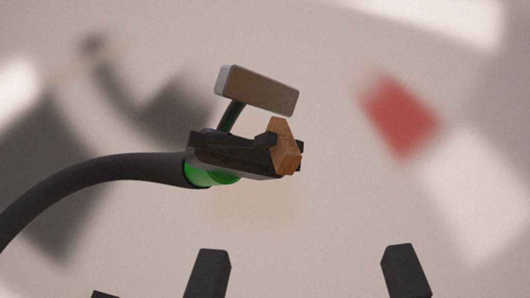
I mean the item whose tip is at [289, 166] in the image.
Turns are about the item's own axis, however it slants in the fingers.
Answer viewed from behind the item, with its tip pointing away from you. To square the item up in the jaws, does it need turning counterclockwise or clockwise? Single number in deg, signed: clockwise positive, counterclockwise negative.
-10
